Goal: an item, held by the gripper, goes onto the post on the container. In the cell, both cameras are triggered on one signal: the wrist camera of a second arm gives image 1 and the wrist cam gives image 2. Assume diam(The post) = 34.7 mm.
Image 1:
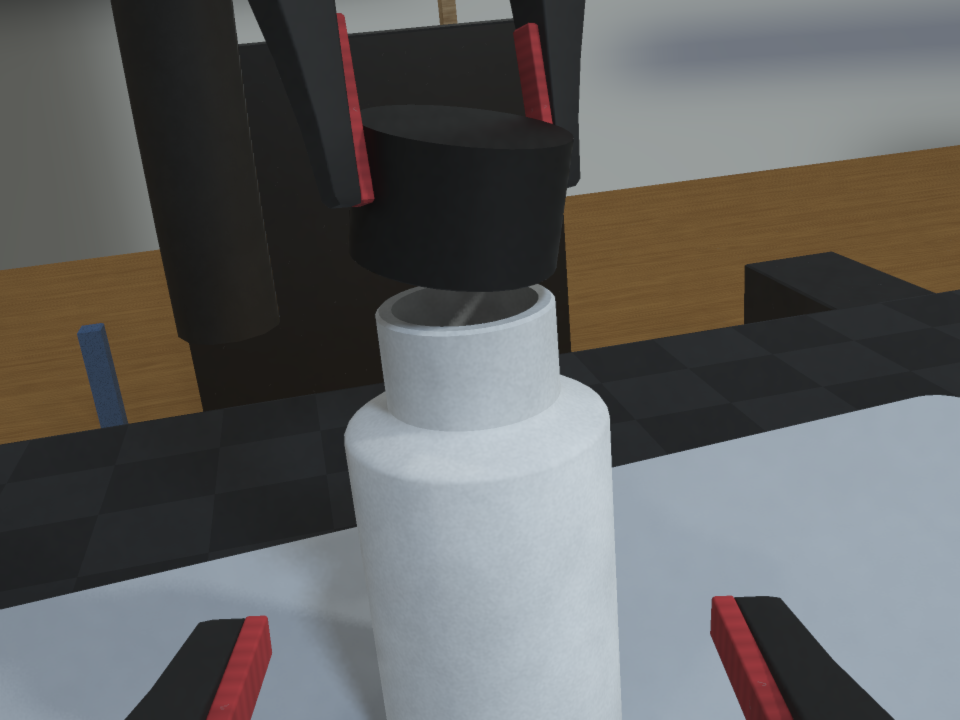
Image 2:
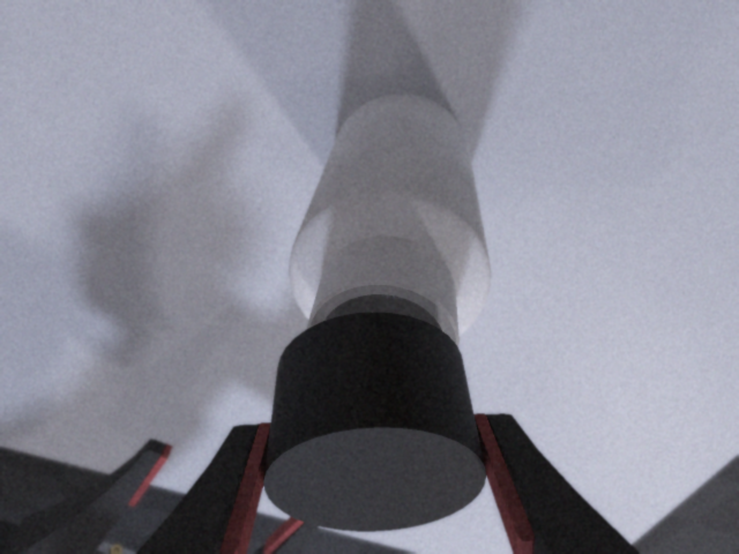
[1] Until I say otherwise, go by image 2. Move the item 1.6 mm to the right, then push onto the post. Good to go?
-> No. Tilt the item's back end 7 degrees to the left and 8 degrees toward the viewer, pivoting on its leading end. Then make that move, and push it straight on.
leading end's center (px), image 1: (452, 256)
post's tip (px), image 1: (464, 302)
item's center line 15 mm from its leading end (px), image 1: (459, 177)
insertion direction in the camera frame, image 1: [0.08, 0.93, 0.35]
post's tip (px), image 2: (381, 345)
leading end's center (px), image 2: (370, 374)
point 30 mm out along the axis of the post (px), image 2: (369, 458)
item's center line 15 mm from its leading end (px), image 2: (373, 439)
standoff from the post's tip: 9.4 mm
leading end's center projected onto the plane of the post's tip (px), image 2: (374, 344)
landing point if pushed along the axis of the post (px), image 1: (457, 304)
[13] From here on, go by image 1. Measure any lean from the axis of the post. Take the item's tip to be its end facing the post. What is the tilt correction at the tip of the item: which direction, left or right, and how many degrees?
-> Right, 10°
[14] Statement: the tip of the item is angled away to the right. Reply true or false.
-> false
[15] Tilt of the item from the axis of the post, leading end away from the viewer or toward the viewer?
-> away
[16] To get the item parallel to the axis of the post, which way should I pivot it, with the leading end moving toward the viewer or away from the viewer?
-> toward
